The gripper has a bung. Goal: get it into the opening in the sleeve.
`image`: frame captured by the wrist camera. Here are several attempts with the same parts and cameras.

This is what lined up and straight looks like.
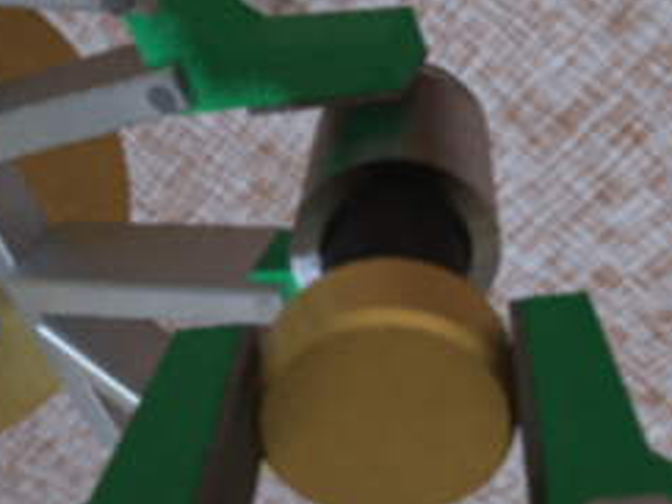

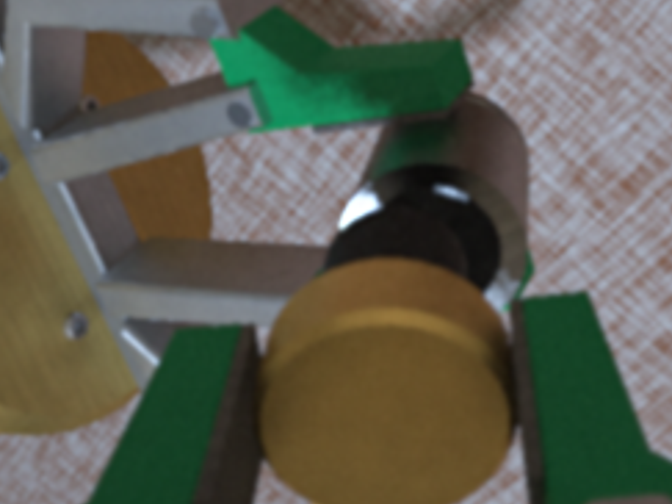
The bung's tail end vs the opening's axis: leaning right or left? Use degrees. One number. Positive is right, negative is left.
+6.7

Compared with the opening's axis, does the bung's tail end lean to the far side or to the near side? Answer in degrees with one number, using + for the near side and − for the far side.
-3.8
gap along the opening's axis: 16 mm

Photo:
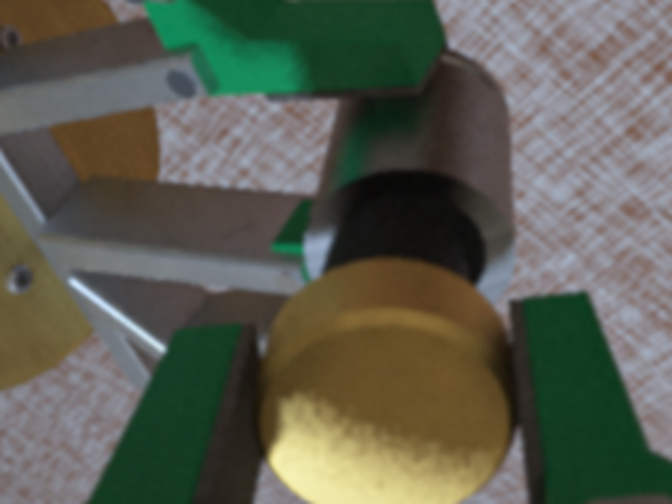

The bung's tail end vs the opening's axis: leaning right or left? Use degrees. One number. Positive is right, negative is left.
+1.8

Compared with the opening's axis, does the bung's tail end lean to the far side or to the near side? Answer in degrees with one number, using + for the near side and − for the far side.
+6.6
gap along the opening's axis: 3 mm

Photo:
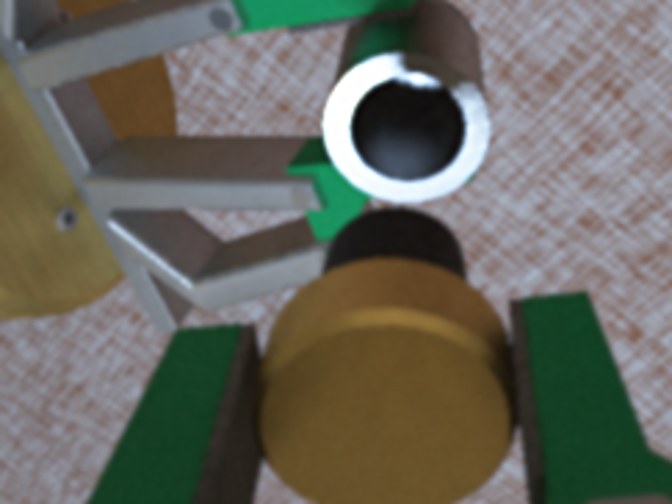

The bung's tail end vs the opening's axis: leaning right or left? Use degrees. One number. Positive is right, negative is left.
0.0

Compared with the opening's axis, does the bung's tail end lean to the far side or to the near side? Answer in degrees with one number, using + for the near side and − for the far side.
0.0
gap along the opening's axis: 42 mm

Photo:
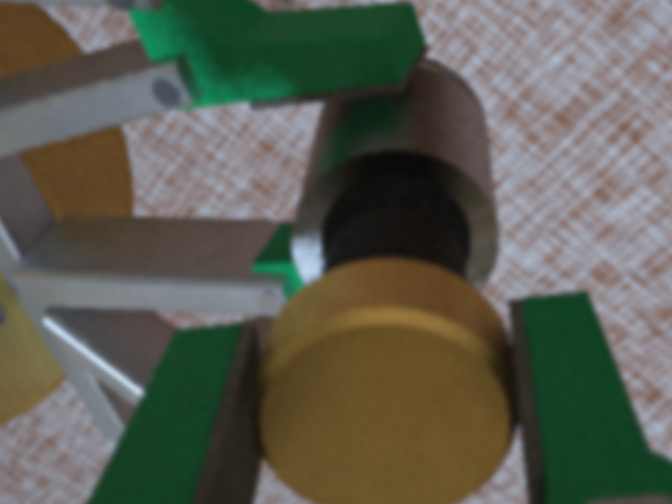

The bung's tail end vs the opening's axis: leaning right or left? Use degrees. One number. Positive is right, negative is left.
0.0

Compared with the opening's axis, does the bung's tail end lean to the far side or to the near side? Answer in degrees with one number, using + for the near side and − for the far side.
+0.2
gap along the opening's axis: 6 mm

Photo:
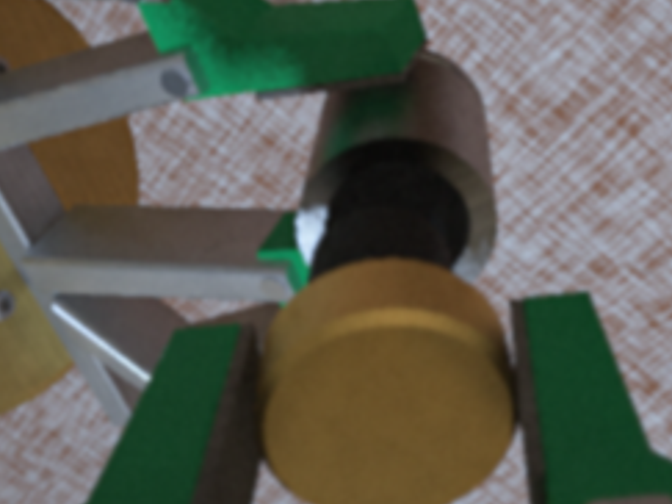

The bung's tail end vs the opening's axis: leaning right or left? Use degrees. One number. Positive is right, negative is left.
+4.5
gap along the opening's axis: 10 mm

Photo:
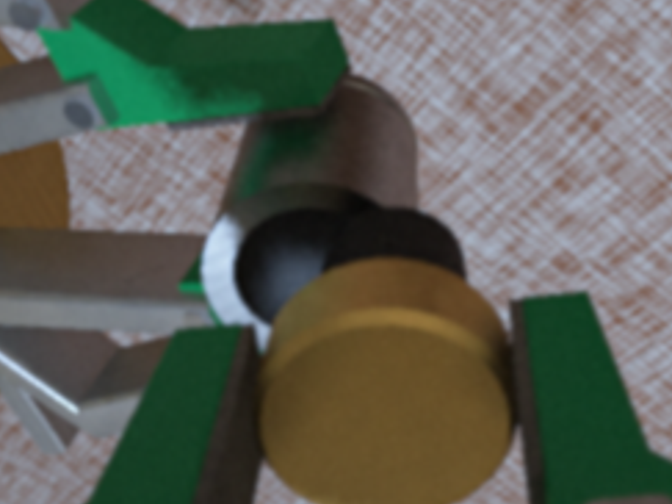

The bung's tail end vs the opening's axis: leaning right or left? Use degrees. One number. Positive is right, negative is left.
-1.2

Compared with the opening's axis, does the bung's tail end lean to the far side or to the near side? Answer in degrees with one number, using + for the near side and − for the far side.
+1.7
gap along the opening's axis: 1 mm

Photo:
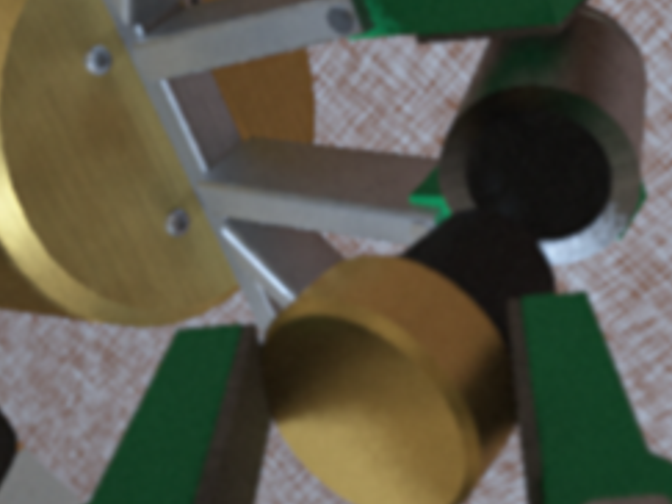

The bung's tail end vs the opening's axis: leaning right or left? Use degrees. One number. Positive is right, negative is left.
-17.9

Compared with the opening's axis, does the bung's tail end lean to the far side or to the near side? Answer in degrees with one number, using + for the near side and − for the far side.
-5.2
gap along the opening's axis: 14 mm
